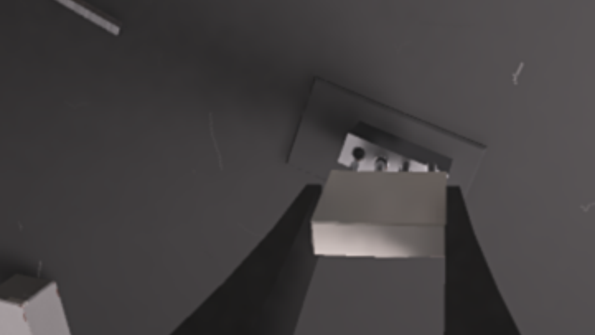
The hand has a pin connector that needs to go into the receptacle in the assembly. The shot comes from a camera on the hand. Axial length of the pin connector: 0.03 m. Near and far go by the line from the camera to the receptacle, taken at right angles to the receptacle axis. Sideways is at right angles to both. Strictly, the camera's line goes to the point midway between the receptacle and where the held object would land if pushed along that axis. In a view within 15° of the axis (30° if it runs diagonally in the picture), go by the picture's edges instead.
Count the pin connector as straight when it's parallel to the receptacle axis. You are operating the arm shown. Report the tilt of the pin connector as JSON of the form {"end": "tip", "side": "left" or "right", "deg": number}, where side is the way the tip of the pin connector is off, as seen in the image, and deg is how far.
{"end": "tip", "side": "left", "deg": 7}
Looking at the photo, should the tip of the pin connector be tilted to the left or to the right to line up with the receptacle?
To the right.
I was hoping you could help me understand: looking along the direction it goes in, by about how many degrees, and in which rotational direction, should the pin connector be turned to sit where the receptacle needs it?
21° clockwise
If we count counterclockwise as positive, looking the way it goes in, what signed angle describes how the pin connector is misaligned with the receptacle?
21°
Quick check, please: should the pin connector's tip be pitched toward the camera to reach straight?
No
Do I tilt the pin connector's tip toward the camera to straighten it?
No.
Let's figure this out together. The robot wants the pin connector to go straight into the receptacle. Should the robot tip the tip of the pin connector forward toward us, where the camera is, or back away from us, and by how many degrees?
Back away from us, 2 degrees.
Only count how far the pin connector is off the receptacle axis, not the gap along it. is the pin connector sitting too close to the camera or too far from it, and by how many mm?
too close to the camera, 1.5 mm
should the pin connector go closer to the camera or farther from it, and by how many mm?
farther from the camera, 1.5 mm
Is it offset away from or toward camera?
Toward
